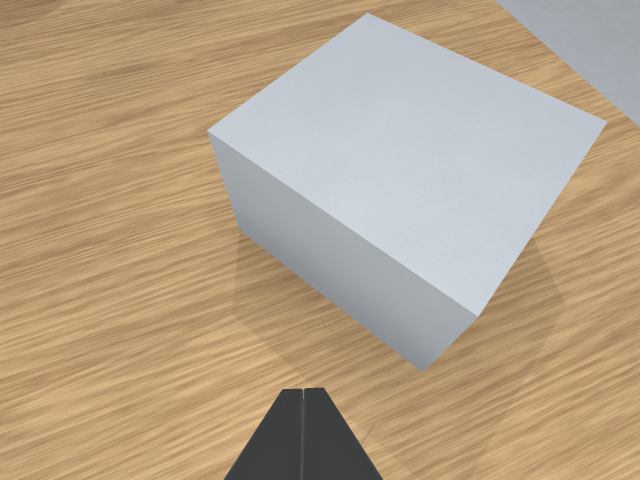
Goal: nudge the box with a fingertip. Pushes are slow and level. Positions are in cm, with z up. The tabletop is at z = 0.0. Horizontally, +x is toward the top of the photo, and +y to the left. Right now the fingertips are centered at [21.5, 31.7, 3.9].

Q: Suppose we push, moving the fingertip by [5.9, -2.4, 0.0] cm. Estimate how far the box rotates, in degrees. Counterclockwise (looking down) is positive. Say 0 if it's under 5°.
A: 0

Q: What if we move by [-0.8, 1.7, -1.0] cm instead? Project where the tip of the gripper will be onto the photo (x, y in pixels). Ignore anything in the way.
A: [240, 438]

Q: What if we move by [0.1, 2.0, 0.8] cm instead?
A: [216, 389]

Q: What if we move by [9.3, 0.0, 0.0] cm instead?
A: [308, 133]

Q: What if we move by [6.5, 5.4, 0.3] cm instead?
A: [145, 188]

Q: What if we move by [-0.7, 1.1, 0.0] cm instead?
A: [258, 429]

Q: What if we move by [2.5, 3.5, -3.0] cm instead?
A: [208, 336]
